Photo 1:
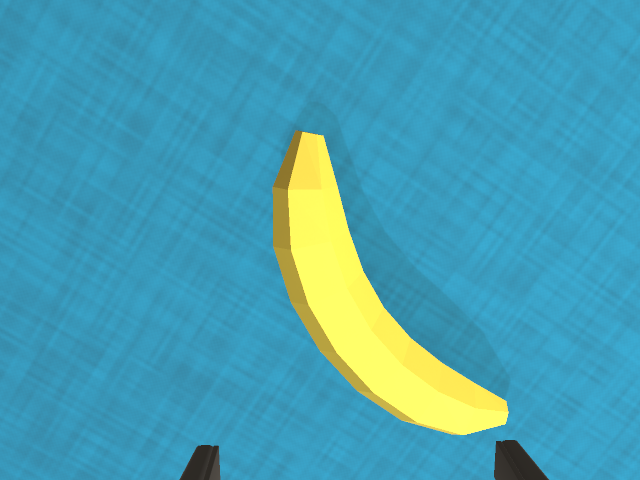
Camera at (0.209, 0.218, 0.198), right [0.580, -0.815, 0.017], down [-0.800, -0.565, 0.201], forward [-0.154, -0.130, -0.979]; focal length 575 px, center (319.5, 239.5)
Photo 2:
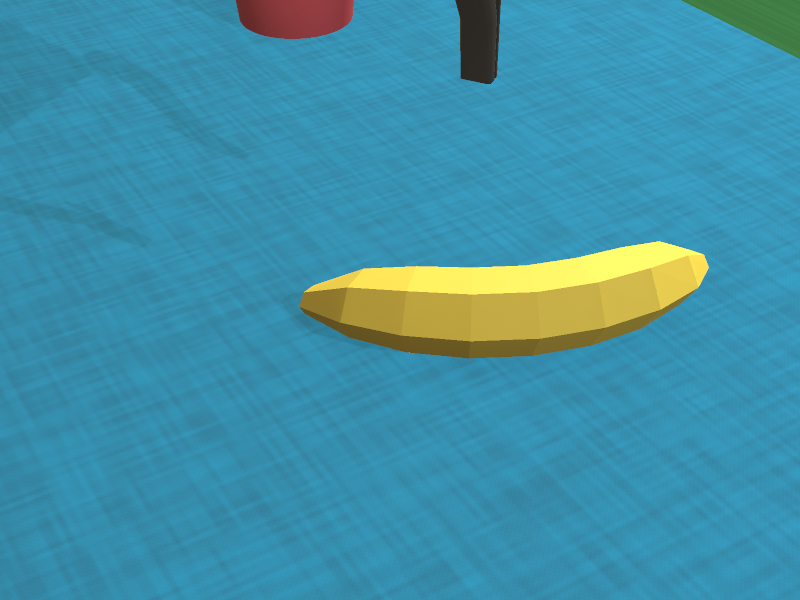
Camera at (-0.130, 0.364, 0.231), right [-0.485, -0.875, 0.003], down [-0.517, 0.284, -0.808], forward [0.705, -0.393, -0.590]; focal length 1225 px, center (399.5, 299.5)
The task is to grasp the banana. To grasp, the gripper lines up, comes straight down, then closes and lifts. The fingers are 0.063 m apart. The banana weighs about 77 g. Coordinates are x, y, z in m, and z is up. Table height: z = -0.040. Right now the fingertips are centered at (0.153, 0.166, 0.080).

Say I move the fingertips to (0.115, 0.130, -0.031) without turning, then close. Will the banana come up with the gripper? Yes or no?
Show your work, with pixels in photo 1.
Open fingertips: (278, 421) and (423, 418)
Their height above the table: 0.009 m
Way in: a finger hits the banana at (438, 427).
Answer: No

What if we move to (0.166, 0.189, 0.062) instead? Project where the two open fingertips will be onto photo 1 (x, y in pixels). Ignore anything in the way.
(179, 335) and (431, 332)
